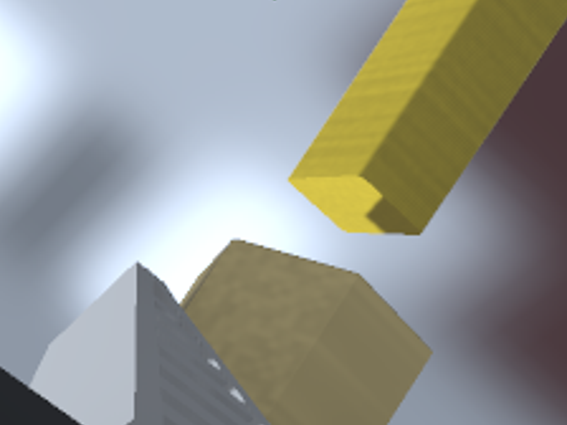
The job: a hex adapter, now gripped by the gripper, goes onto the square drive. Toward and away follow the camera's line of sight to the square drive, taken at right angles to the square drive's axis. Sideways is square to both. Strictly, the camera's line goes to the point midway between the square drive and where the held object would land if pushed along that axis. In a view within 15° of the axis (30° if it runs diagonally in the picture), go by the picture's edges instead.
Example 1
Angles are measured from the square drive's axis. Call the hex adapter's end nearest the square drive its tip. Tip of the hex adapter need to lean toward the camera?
Yes
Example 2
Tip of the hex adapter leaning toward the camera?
No
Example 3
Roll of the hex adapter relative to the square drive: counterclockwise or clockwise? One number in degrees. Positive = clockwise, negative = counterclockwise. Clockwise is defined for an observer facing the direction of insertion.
0
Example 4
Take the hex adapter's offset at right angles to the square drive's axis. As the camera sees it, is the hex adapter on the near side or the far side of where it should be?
the near side
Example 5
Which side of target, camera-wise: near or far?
Near.
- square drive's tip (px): [352, 205]
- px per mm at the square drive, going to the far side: 4.4
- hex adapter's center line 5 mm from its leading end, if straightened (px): [277, 353]
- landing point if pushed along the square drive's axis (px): [376, 206]
